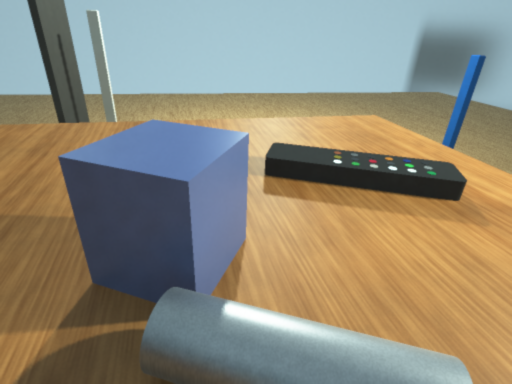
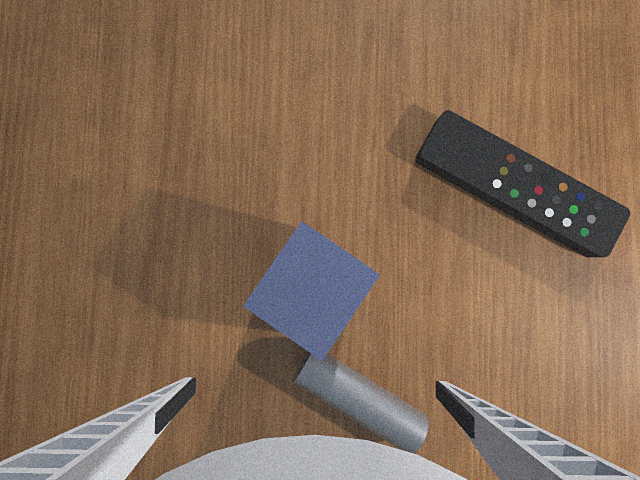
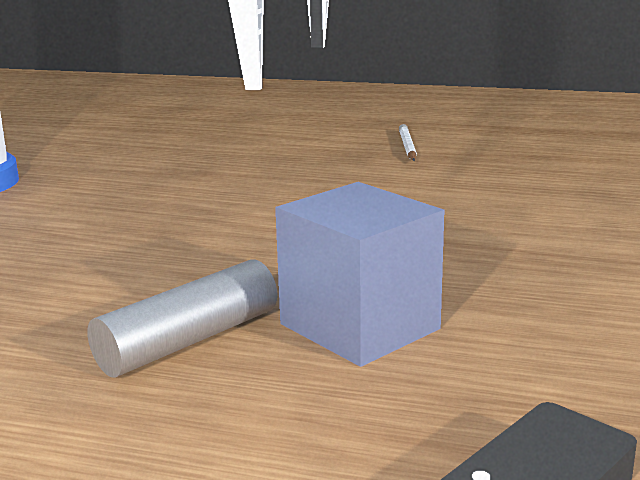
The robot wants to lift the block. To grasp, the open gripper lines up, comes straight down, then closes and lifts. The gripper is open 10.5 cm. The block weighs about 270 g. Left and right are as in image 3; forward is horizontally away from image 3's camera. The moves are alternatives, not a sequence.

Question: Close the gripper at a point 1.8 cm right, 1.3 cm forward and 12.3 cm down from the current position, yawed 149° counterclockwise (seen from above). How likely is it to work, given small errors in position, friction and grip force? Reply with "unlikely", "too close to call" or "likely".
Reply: likely

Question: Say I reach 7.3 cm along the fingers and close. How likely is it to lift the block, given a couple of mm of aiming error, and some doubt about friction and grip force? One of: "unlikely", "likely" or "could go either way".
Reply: unlikely

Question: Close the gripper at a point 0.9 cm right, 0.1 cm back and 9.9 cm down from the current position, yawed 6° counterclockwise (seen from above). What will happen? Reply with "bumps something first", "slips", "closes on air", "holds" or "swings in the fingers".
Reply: slips

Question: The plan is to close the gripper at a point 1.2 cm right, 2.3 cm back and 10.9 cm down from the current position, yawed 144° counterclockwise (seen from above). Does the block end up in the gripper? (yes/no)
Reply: no

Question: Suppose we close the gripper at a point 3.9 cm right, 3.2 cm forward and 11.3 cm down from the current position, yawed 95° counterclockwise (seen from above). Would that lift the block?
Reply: No

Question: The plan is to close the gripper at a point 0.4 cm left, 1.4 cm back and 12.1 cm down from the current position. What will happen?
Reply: It slips out as the fingers close.

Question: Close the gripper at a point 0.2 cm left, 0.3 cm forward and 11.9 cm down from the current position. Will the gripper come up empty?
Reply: Yes.

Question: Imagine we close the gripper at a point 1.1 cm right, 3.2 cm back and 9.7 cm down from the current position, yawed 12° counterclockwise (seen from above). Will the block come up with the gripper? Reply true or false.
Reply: false

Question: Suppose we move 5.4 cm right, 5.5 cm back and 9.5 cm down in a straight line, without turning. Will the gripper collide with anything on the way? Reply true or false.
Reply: true
